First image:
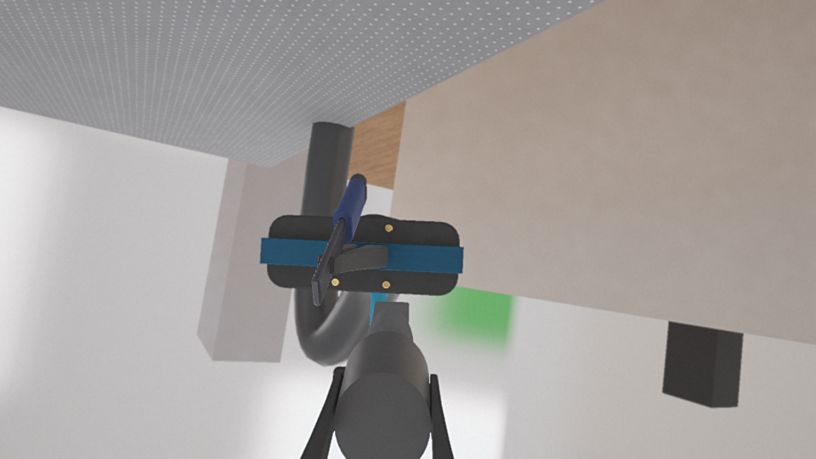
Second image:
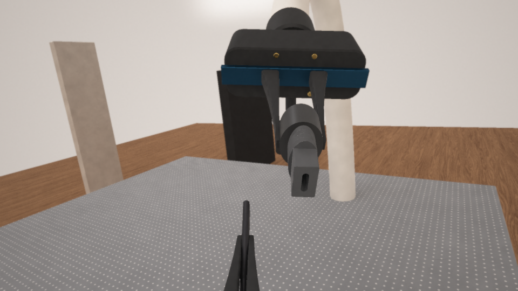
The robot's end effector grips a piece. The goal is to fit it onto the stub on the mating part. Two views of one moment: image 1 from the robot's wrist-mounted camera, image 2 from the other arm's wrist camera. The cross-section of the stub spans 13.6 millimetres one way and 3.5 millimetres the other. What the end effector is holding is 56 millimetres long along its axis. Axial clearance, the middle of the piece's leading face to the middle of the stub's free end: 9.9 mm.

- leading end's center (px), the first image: (391, 328)
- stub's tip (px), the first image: (316, 293)
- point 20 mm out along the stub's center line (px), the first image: (303, 324)
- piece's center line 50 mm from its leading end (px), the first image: (383, 413)
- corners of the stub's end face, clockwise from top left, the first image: (312, 281), (317, 281), (319, 305), (315, 304)
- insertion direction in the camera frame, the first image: [0.06, -0.46, 0.88]
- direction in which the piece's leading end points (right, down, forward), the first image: [0.00, -0.31, 0.95]
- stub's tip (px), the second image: (246, 206)
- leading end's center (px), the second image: (304, 182)
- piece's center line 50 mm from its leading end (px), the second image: (299, 131)
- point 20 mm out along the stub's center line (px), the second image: (247, 176)
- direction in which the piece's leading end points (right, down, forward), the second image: [-0.04, 0.61, -0.79]
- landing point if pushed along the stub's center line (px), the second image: (306, 197)
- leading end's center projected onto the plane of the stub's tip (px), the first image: (394, 312)
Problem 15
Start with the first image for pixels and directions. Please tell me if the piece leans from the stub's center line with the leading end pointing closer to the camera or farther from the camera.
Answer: farther
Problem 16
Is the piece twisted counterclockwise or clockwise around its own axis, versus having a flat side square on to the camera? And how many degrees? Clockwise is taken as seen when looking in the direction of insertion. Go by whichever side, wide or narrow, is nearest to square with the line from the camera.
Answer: counterclockwise, 4 deg
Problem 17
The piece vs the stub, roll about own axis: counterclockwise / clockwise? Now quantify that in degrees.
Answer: 0 deg
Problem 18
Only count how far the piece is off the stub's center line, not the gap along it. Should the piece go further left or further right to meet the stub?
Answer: left
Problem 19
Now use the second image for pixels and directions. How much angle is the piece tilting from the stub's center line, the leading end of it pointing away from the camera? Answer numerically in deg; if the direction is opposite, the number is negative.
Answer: -10
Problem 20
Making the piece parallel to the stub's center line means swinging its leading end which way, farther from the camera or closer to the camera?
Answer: farther
